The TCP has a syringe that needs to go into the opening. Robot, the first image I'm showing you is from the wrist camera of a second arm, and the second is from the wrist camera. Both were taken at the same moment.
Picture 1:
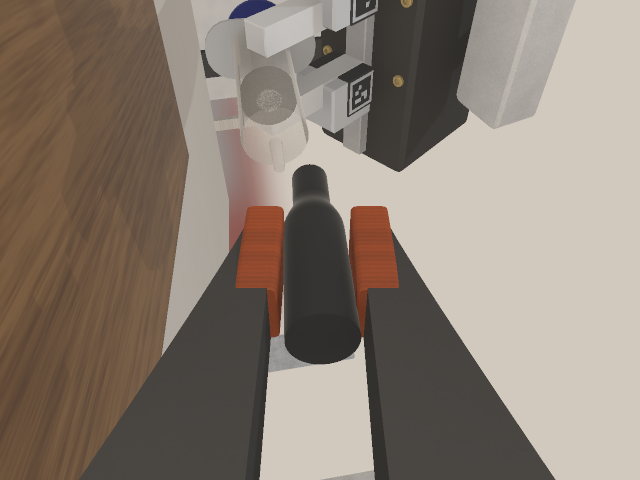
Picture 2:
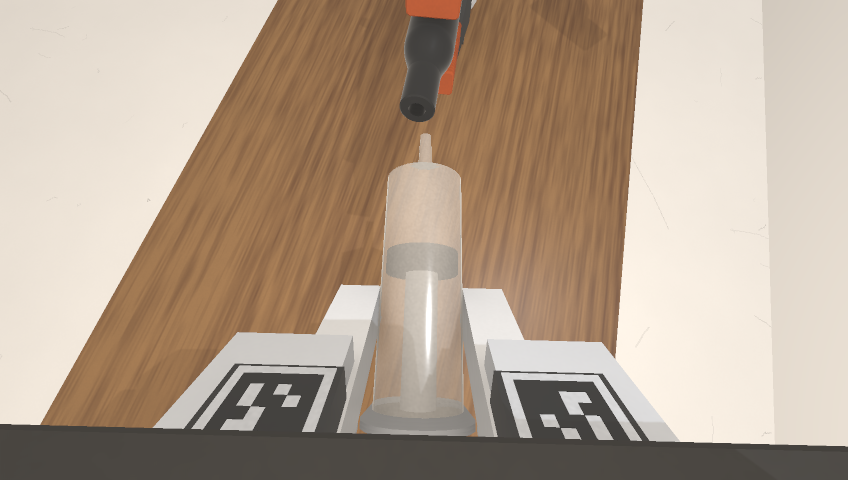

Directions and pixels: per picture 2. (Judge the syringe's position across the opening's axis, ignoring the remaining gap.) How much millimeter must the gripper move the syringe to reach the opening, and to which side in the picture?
4.2 mm to the left
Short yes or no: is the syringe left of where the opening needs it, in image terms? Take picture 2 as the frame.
No
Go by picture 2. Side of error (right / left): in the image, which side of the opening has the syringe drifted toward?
Right
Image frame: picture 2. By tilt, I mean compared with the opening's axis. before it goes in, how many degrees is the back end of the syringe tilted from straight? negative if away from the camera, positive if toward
-4.1°
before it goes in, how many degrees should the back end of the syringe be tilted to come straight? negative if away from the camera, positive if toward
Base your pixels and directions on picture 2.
+4.1°
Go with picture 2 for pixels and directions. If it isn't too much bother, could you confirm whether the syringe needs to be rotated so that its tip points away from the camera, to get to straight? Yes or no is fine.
Yes
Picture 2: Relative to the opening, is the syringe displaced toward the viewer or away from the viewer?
Away from the viewer
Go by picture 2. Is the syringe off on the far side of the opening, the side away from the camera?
Yes
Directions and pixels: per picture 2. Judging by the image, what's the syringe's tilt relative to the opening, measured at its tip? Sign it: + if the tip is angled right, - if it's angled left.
-7.4°
